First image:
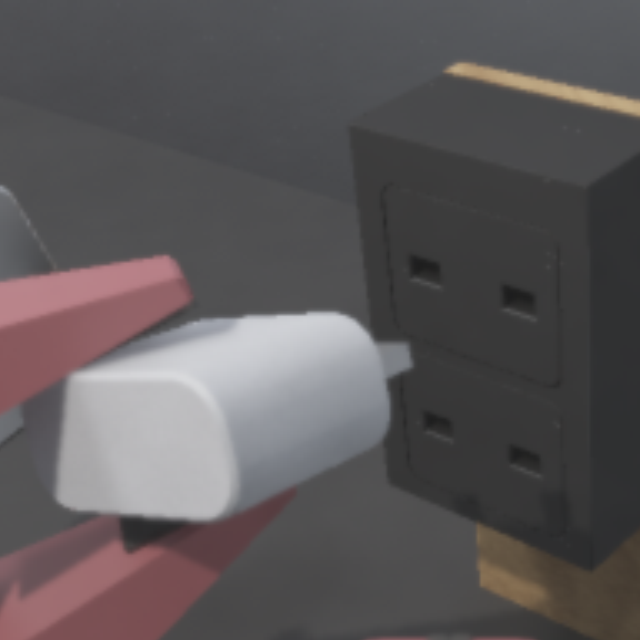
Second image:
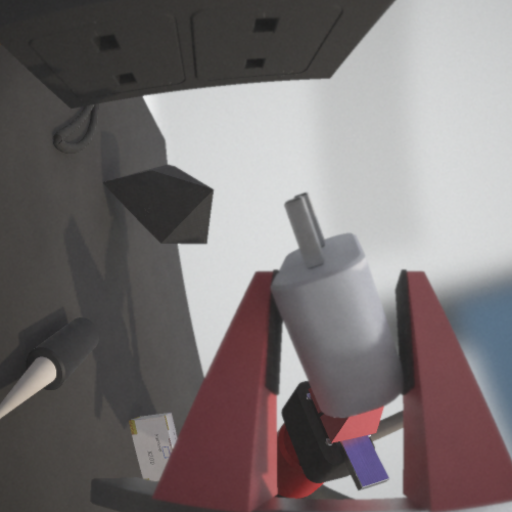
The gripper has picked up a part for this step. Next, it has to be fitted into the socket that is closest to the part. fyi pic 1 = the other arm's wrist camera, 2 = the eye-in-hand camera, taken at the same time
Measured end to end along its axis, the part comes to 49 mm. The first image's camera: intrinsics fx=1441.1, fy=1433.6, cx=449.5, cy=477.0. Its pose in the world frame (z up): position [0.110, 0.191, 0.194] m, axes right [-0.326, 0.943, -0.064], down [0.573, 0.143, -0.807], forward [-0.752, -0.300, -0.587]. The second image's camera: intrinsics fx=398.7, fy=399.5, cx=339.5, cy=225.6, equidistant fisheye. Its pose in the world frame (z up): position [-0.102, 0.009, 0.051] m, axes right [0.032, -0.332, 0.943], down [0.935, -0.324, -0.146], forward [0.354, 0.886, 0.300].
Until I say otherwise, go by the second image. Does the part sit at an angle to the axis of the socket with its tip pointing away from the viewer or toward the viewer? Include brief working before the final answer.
If it were straight, the part would be seen about 87° from end-on
It's seen about 91° from end-on
Its rear end leans 91 - 87 = 4° away from the viewer, so its tip points toward the viewer
=> toward

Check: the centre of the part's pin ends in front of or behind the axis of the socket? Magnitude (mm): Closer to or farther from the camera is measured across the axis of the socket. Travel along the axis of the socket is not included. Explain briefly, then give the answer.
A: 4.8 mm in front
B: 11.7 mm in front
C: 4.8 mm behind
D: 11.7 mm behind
The second image: tip at (297, 196), socket at (259, 47)
The first image: tip at (346, 355), socket at (470, 286)
Let g be the gap along the axis, d the offset away from the second image's camera, and s the offset to the right in the second image
s ≈ 4.8 mm
In the second image it looks 36.3 mm out along the axis: 0.91 g + 0.42 d - 0.01 s = 36.3
In the first image it looks 23.5 mm out along the axis: 0.74 g - 0.59 d - 0.33 s = 23.5
Solving: g = 37.7 mm, d = 4.8 mm
=> C

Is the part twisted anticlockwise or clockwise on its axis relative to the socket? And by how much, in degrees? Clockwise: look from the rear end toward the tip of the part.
17 deg anticlockwise

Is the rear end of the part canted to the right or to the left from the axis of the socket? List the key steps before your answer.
Tip at (297, 196)
30 mm back along its center line: (336, 307)
If it were straight, that would be at (315, 315)
The difference has a component of 22.8 px to the right
At about 3.94 px/mm, that's 22.8 / 3.94 = 5.8 mm
Its rear end leans asin(5.8 / 30) = 11° that way, so its tip points to the left
=> right
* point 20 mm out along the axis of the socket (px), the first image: (400, 332)
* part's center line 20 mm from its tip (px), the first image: (262, 389)
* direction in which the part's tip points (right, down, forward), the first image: [0.60, -0.33, 0.73]
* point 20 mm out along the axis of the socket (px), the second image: (267, 123)
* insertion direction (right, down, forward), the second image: [-0.14, -0.99, -0.03]
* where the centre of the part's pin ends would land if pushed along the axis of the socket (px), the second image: (278, 52)
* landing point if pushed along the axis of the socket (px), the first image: (485, 264)
